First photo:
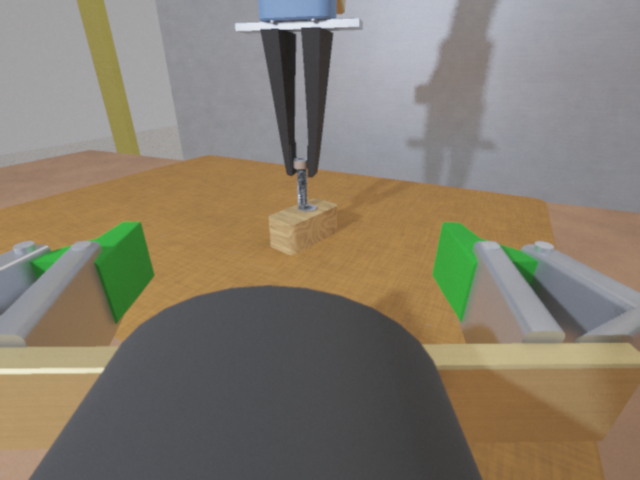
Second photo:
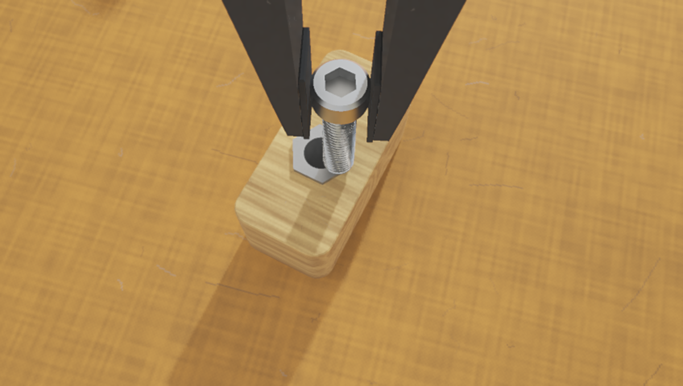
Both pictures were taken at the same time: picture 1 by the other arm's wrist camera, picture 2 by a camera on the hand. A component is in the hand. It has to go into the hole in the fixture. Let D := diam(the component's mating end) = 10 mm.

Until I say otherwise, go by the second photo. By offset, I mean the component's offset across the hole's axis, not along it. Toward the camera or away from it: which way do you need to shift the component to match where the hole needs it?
Away
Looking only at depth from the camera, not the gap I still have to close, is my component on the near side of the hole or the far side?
It's on the near side.
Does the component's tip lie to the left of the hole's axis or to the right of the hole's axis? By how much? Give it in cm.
right, 0.57 cm
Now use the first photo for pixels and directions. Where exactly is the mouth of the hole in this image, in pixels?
(307, 207)
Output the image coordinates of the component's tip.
(302, 204)
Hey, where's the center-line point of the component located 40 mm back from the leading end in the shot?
(301, 166)
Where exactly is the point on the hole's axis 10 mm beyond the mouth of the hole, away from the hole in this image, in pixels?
(307, 198)
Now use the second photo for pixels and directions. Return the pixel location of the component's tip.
(338, 160)
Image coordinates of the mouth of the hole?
(321, 152)
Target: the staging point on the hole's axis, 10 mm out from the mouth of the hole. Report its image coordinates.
(320, 139)
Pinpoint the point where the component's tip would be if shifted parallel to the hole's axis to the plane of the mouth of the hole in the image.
(338, 162)
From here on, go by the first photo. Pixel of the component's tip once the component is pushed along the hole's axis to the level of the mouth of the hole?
(302, 205)
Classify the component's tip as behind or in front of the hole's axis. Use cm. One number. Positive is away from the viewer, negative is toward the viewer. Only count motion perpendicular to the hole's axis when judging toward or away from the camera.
0.48
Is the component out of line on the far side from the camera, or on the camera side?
On the far side from the camera, 4.8 mm.
